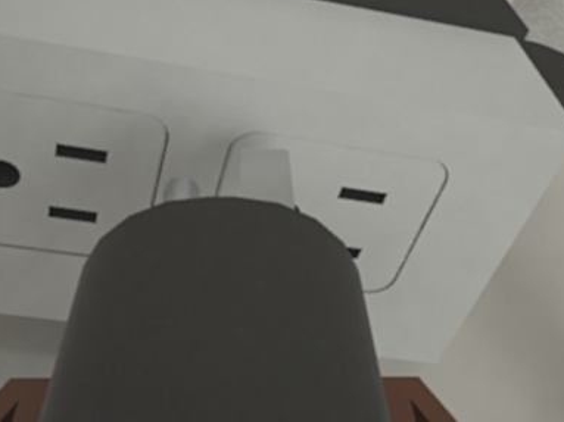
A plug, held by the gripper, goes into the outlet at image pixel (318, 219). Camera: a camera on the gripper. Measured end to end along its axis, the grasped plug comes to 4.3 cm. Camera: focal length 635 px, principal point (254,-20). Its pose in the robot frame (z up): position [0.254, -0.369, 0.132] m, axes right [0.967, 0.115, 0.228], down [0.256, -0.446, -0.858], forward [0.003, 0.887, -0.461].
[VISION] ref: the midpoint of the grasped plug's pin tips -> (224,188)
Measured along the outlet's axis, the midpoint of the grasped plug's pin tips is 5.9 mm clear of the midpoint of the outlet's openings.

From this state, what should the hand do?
Tilt the plug's back end 6 degrees away from the camera, pivoting on its leading end. Twist it 11 degrees clockwise, as seen from its back end. Shift the plug 13 mm right and 14 mm away from the camera. Then slide it straight in.
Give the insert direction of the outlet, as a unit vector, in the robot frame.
[-0.15, 0.99, 0.00]
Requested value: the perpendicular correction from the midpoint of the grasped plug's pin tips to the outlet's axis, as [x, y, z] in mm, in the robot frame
[16.7, 2.5, -9.7]
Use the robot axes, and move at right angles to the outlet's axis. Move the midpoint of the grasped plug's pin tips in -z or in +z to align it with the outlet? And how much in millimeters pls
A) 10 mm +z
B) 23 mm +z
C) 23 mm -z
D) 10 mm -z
D
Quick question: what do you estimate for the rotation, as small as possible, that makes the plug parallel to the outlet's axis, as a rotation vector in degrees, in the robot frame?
[5, 1, 2]
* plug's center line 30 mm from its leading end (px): (217,412)
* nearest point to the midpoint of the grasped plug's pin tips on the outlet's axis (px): (323,252)
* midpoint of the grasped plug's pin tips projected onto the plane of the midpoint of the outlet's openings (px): (225,157)
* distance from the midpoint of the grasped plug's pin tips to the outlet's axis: 19 mm
